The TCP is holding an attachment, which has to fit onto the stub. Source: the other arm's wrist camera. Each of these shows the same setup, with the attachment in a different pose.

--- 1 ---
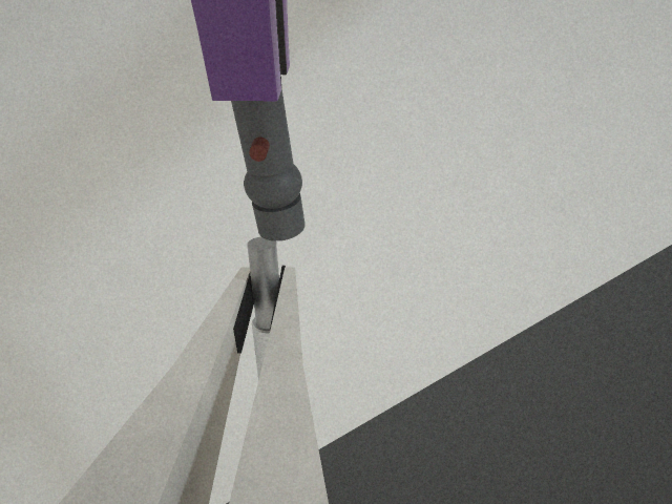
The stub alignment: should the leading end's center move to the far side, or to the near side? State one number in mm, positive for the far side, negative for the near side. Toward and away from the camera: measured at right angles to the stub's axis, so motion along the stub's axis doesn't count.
+3.0

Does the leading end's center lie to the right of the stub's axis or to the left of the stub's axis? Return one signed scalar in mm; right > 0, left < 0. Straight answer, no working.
+7.2
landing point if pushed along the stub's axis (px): [283, 245]

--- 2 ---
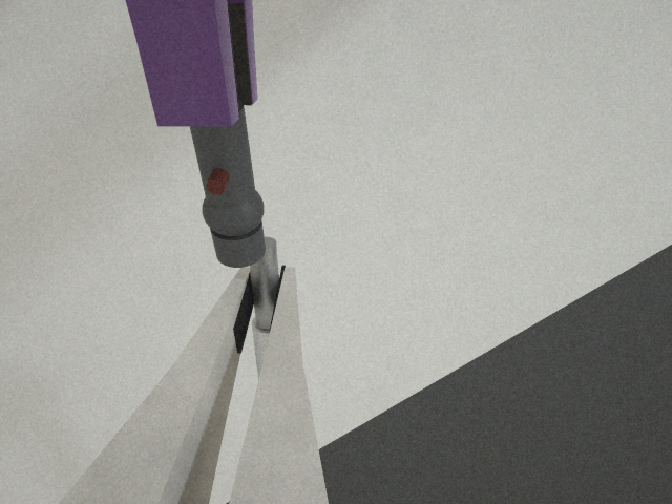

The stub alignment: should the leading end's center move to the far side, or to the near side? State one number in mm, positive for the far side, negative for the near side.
+8.0

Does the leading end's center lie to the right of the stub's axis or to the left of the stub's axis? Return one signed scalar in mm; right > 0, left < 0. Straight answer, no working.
-7.1
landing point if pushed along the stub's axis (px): [241, 256]

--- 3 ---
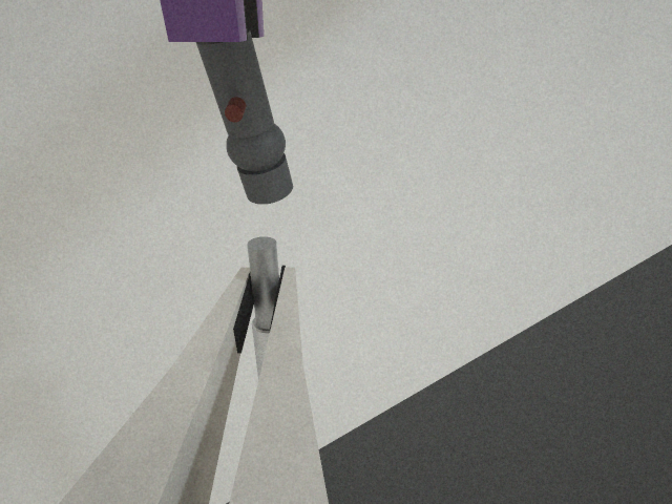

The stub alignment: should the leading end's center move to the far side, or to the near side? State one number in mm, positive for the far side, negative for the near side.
-2.7

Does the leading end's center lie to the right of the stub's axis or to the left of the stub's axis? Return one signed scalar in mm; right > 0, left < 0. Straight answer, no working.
+4.4
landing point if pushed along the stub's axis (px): [274, 238]

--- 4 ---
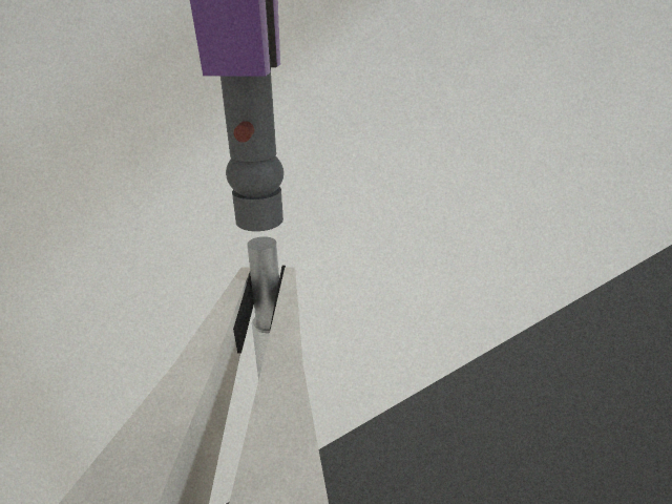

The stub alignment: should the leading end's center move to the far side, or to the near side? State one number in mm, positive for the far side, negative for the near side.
0.0

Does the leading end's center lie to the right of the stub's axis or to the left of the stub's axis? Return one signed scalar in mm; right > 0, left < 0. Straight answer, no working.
0.0
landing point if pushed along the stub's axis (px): [261, 243]

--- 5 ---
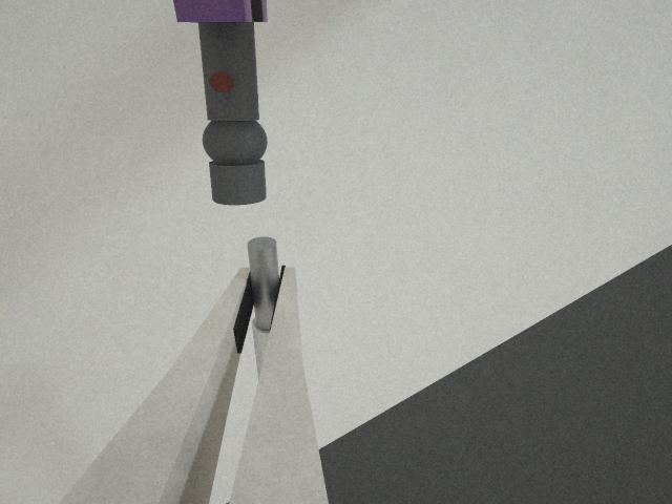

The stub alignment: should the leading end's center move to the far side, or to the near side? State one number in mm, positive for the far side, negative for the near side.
+10.2

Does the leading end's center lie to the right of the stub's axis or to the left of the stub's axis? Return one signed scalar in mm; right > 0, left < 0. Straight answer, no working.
-5.5
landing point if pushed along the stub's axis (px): [246, 259]

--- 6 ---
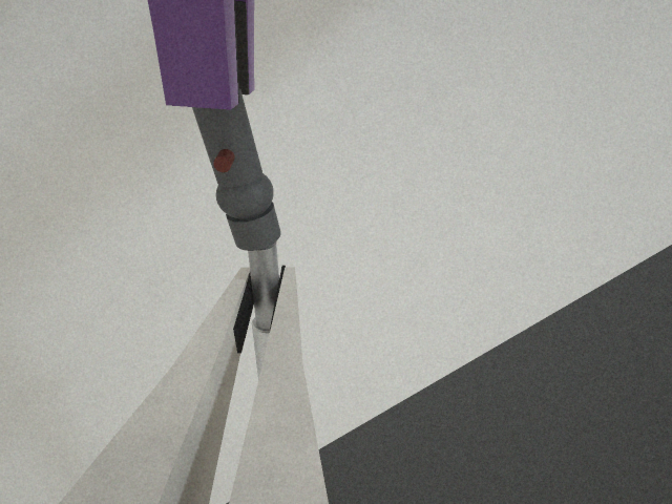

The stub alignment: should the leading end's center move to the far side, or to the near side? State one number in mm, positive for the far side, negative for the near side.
+1.2

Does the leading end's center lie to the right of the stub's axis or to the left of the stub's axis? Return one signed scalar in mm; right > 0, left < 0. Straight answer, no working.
-1.0
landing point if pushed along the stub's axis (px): [259, 245]

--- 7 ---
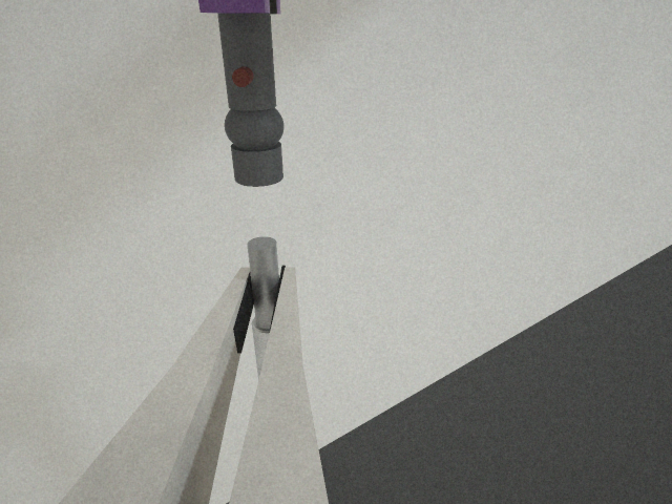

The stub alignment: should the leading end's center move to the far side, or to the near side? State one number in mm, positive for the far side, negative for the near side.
-3.3

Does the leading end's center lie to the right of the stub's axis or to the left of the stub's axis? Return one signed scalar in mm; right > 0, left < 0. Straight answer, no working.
+1.2
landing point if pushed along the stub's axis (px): [264, 238]

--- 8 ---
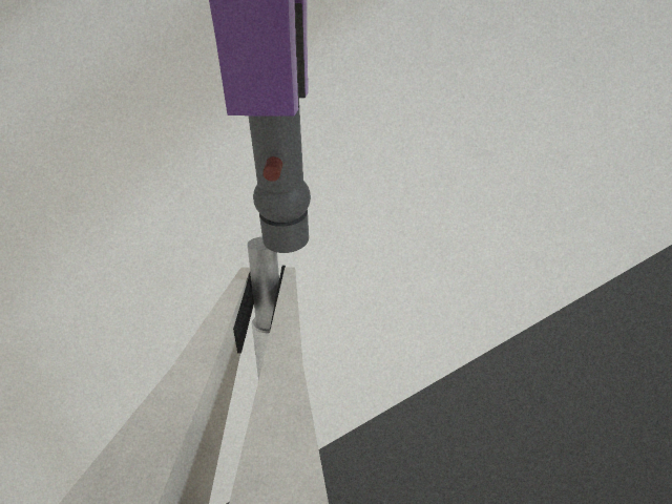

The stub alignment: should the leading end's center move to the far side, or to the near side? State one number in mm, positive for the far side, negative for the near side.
+1.9

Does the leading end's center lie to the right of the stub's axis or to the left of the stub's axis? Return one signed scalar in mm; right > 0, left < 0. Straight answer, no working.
+8.4
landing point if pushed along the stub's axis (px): [286, 243]
